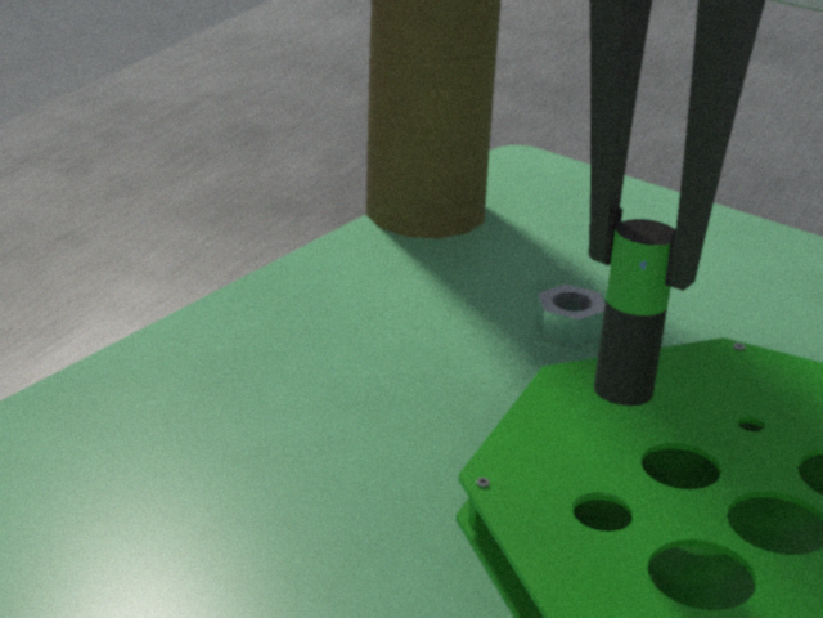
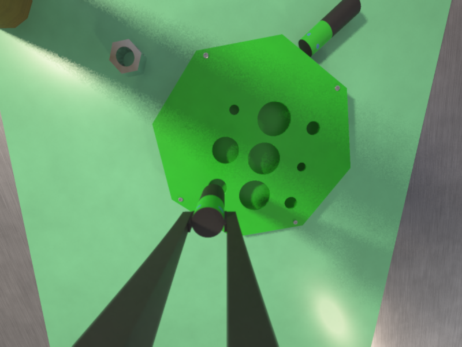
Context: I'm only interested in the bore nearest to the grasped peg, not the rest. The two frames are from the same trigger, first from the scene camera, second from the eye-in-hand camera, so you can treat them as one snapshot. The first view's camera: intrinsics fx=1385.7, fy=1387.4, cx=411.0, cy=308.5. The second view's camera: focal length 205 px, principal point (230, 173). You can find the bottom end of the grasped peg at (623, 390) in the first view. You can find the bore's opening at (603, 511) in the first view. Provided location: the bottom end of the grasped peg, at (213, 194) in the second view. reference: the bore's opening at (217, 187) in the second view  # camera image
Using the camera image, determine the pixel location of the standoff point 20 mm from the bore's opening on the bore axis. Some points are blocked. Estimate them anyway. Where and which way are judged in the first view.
(609, 458)
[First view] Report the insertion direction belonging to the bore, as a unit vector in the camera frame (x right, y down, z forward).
[-0.03, 0.87, 0.49]
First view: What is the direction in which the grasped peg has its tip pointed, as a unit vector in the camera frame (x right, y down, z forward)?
[-0.06, 0.88, 0.46]
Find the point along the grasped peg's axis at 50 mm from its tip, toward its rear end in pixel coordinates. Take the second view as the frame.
(208, 220)
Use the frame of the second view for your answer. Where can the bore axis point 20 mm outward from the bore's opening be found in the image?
(216, 194)
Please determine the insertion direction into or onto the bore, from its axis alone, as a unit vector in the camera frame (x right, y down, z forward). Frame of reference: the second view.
[-0.02, -0.22, 0.97]
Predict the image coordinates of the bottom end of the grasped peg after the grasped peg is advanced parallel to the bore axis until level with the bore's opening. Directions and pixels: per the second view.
(215, 181)
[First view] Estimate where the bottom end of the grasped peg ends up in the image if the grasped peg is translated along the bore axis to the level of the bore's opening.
(609, 499)
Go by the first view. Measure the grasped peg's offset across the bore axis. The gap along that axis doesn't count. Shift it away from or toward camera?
Toward
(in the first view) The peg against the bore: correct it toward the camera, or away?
toward the camera
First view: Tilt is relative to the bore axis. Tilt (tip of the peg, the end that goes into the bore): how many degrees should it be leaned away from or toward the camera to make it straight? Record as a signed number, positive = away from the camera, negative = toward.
2°
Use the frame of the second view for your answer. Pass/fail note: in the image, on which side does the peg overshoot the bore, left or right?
Left
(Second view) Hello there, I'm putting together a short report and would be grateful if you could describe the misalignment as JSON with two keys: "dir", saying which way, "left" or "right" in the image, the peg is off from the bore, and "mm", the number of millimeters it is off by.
{"dir": "left", "mm": 2.6}
